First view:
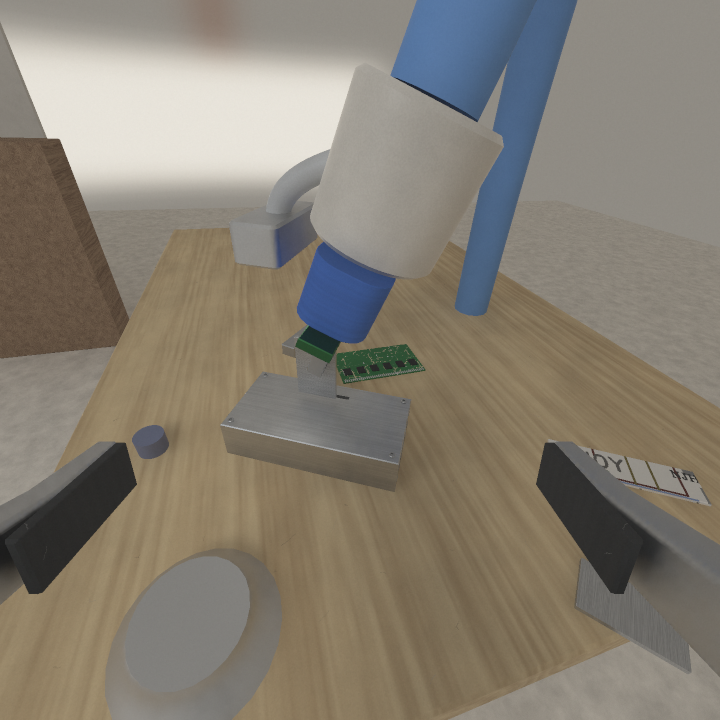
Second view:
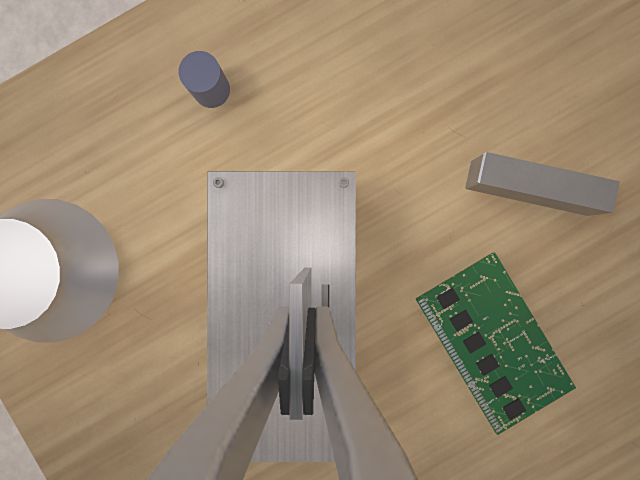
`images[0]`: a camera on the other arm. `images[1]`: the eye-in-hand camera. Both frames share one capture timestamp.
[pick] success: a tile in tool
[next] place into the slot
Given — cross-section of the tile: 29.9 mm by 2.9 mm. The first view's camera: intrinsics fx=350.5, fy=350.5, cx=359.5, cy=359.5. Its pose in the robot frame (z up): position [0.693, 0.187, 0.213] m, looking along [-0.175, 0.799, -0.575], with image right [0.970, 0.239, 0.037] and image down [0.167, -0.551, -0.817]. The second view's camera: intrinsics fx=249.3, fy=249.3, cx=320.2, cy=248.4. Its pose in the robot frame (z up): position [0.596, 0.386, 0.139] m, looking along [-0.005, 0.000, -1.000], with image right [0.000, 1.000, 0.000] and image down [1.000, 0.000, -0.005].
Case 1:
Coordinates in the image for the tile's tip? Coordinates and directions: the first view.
x=317, y=394

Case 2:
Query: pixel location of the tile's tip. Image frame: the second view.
x=307, y=303

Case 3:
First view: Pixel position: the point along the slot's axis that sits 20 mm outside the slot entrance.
x=330, y=374

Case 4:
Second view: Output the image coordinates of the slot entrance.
x=325, y=319

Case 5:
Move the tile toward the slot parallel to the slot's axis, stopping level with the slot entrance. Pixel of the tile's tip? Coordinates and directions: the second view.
x=308, y=300

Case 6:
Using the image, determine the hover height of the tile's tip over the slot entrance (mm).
5 mm

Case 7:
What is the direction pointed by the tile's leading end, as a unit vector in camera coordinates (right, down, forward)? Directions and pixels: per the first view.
[-0.04, 0.82, 0.57]

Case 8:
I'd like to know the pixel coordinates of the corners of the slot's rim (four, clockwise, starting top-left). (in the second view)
x=321, y=284, x=329, y=284, x=329, y=354, x=321, y=354

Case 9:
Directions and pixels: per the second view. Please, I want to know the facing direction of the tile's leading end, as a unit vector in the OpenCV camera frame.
[0.00, 0.00, 1.00]

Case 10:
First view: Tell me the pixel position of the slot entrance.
x=330, y=394

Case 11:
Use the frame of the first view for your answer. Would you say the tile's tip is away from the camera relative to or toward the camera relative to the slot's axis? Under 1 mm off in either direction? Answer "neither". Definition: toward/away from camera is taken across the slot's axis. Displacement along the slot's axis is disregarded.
Toward

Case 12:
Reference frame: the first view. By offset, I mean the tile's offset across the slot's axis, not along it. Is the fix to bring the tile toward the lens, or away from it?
Away from the lens, 4 mm.

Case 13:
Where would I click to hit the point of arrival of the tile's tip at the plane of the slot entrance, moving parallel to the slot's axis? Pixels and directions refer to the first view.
x=317, y=399

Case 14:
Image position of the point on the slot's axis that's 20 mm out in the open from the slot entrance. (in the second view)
x=326, y=334

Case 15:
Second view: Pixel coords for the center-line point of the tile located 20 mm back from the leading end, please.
x=304, y=315

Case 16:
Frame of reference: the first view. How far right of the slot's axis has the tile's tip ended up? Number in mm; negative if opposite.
-10

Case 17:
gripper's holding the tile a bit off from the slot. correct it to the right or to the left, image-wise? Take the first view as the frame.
to the right

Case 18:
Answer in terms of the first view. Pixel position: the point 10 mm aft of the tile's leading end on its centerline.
x=317, y=384

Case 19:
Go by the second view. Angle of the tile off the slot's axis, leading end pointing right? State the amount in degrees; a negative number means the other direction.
0
